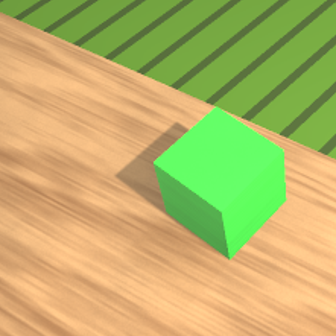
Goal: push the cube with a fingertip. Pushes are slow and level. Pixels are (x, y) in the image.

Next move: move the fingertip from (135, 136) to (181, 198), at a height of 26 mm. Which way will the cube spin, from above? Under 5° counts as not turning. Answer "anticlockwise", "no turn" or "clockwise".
anticlockwise
